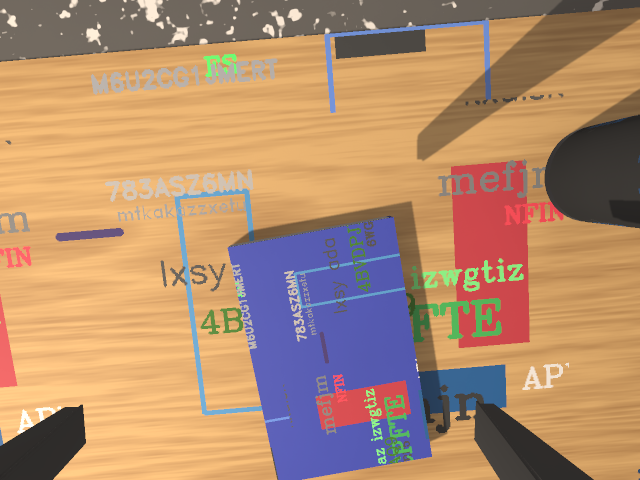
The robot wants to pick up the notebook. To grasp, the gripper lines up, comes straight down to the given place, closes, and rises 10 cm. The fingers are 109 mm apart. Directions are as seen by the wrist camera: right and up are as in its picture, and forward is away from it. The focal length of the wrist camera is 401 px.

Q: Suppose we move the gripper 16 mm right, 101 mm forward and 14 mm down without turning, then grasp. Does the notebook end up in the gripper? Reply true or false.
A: false
